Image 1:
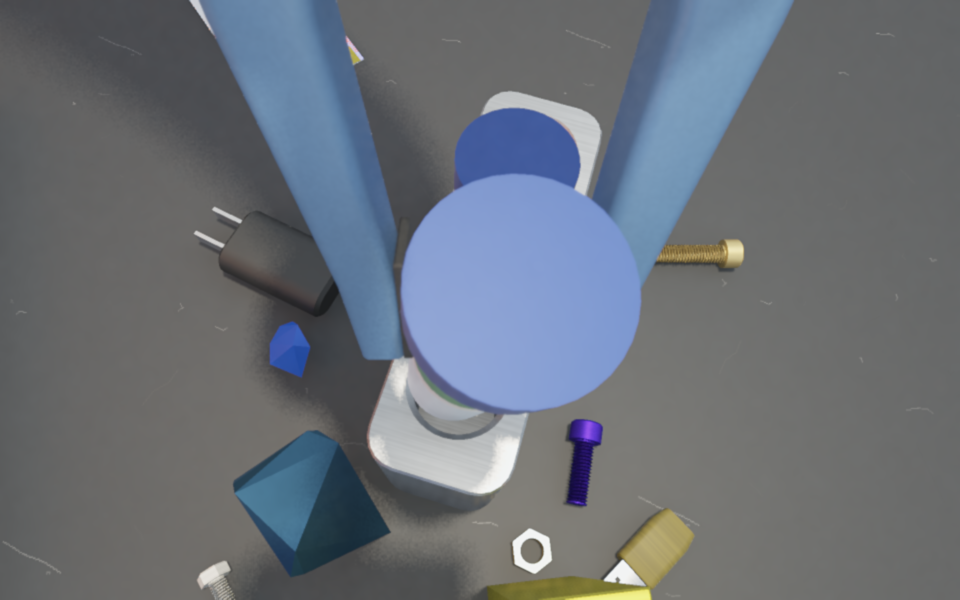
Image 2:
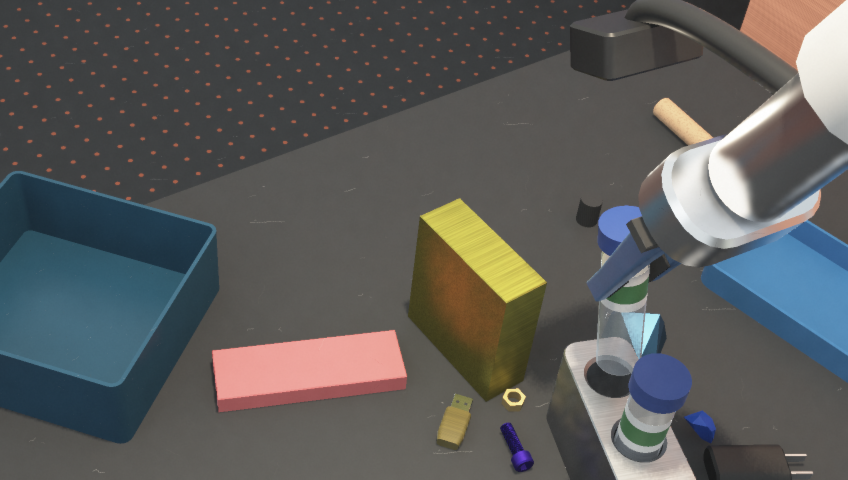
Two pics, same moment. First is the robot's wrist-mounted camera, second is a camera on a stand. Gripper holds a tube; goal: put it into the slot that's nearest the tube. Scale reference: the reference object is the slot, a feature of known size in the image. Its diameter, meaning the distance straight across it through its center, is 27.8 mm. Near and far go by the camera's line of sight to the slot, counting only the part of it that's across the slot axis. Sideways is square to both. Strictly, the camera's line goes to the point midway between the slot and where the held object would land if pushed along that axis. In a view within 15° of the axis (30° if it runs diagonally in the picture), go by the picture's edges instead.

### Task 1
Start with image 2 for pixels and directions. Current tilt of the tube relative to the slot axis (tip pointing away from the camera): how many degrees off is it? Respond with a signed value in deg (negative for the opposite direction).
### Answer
-2
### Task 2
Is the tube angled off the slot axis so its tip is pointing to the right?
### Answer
Yes
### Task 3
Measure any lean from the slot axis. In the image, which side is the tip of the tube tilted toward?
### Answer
Right
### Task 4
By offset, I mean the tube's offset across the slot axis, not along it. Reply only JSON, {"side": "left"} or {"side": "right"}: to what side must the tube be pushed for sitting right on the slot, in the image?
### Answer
{"side": "left"}
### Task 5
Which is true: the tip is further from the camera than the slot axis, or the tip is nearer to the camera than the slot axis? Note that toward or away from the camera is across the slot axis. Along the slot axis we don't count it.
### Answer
Further
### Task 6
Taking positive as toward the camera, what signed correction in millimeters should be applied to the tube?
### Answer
+1.4 mm
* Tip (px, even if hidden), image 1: (453, 373)
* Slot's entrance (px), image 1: (458, 386)
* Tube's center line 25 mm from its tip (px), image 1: (462, 362)
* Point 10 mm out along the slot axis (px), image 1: (459, 377)
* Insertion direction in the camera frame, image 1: [-0.05, 0.37, 0.93]
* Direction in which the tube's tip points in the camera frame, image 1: [-0.13, 0.22, 0.97]
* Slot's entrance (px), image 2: (610, 376)
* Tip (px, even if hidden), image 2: (618, 360)
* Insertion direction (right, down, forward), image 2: [-0.09, 0.70, 0.71]
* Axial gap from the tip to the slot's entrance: 13.8 mm
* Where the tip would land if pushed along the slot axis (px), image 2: (613, 375)
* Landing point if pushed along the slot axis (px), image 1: (452, 386)
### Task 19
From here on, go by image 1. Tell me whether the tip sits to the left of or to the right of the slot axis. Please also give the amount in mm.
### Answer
1.9 mm left
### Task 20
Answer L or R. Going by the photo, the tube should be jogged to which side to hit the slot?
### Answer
R
